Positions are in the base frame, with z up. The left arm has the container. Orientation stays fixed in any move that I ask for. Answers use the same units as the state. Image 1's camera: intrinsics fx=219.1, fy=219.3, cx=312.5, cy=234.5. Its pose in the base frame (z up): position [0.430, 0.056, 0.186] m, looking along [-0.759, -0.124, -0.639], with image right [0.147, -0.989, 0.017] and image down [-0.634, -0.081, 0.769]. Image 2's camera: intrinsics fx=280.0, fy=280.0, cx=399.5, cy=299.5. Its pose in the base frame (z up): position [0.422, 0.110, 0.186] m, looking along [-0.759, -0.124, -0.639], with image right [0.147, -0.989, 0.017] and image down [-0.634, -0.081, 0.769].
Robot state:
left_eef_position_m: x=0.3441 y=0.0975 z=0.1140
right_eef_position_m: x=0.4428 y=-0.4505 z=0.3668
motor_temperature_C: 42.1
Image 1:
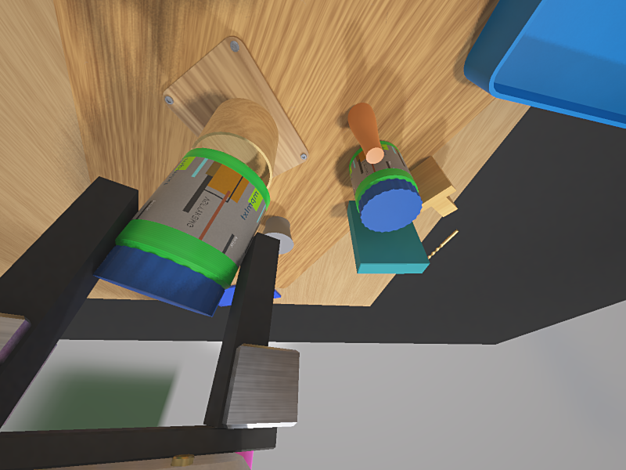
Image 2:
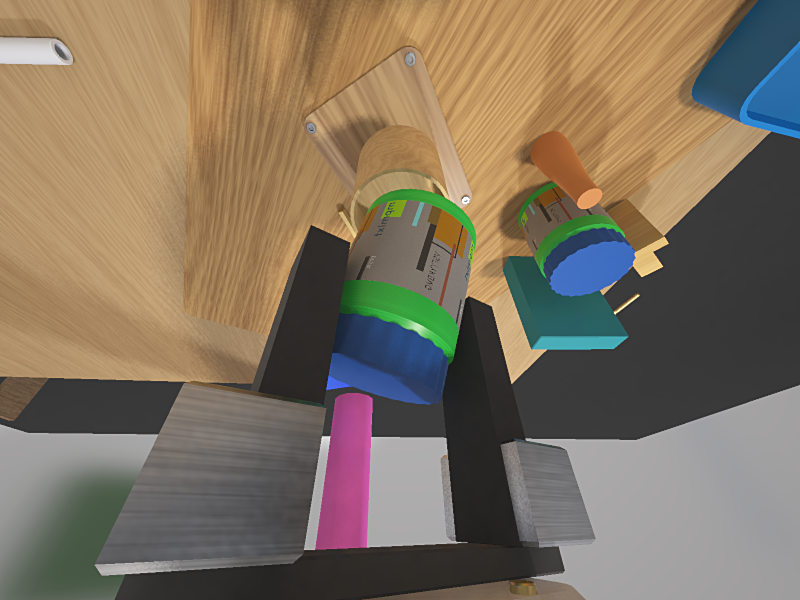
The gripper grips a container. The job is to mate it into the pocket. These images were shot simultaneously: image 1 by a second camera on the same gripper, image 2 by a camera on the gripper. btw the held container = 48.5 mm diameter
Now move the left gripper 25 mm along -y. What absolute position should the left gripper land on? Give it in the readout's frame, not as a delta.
x=0.3441 y=0.0725 z=0.1140
